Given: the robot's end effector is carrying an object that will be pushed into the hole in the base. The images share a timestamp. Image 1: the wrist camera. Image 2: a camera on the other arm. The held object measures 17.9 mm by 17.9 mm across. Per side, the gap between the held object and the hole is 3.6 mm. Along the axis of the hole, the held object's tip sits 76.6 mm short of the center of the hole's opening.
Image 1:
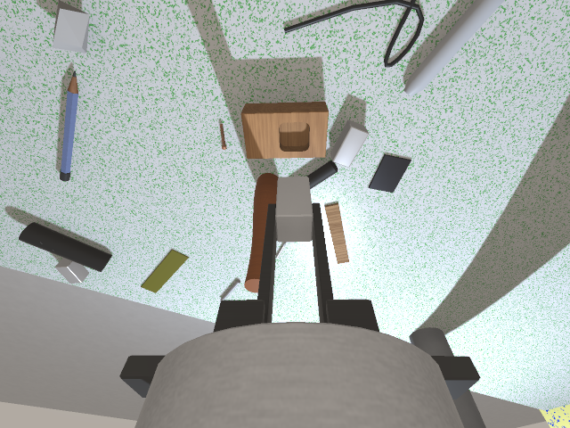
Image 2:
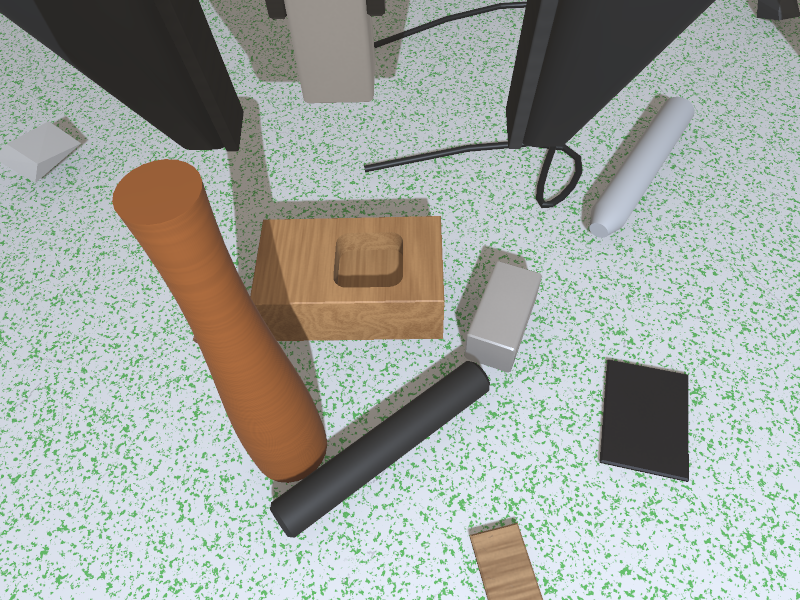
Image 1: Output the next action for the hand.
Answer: It's lined up and straight, so push it straight in.
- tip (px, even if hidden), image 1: [293, 189]
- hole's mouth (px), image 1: [294, 137]
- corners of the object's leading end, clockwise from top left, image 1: [278, 177], [307, 176], [307, 200], [280, 200]
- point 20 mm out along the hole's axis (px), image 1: [294, 147]
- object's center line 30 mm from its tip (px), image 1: [294, 222]
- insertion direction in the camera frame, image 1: [0.01, -0.62, 0.78]
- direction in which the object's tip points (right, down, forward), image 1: [0.01, -0.62, 0.78]
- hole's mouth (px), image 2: [368, 259]
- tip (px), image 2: [340, 81]
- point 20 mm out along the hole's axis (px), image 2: [364, 223]
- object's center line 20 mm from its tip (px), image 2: [331, 9]
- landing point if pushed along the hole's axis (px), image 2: [365, 259]
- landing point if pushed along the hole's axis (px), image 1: [292, 137]

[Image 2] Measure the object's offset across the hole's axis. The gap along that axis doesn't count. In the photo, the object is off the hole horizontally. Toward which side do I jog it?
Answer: The right side

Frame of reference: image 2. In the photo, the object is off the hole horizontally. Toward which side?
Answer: The left side
